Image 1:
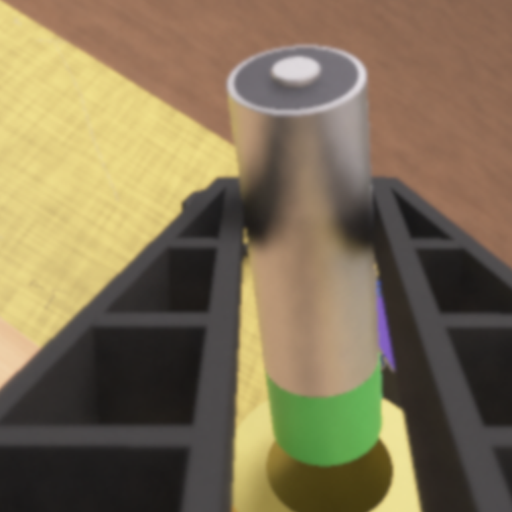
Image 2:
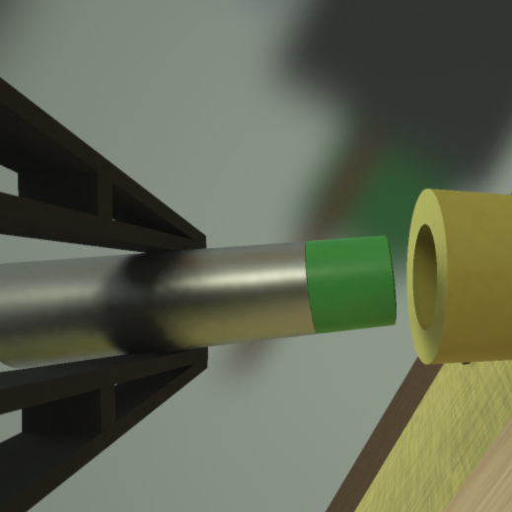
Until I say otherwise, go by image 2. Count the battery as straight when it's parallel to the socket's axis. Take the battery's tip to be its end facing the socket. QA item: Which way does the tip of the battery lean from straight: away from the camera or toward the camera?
The tip leans 5.2° toward the camera.
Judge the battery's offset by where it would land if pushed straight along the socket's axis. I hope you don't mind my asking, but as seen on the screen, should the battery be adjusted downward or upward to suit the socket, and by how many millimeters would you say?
Upward, 0.7 mm
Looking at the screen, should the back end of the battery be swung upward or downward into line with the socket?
upward
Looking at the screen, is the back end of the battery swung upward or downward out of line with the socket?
downward
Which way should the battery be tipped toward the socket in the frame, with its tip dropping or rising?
dropping
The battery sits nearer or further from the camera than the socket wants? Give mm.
Further, 4.3 mm.
